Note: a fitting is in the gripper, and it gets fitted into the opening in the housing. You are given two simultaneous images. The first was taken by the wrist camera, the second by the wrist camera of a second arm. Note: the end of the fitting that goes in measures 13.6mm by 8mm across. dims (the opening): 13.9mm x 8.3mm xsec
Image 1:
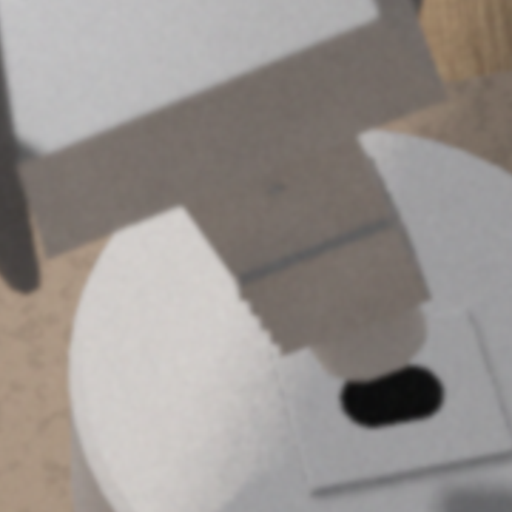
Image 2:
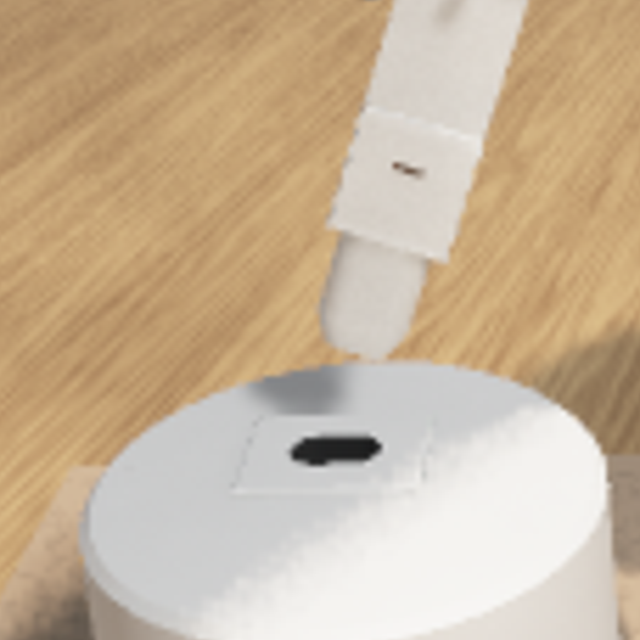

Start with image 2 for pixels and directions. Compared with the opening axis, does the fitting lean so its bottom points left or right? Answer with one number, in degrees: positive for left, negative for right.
21

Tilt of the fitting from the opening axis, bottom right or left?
left

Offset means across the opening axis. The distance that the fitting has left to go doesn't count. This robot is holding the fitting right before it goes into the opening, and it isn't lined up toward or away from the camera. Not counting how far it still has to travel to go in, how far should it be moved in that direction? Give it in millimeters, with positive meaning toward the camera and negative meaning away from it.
+1 mm

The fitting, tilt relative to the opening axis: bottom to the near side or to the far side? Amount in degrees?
3° to the far side

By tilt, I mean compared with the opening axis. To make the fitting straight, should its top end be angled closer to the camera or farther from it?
It should be angled farther from the camera.

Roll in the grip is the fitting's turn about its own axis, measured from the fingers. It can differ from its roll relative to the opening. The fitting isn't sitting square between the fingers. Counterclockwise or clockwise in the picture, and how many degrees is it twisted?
Clockwise, 22°

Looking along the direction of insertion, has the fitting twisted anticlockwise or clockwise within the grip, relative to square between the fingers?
clockwise
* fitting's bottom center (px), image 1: [379, 352]
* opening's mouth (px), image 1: [392, 396]
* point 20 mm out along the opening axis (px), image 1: [416, 317]
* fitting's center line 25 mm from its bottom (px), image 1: [329, 267]
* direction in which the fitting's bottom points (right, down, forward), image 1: [0.29, 0.34, 0.90]
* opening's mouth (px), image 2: [335, 449]
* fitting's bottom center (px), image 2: [355, 344]
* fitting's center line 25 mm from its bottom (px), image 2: [402, 191]
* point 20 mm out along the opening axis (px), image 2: [320, 325]
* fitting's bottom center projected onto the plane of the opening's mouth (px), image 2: [365, 443]
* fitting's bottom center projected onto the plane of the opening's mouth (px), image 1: [362, 413]
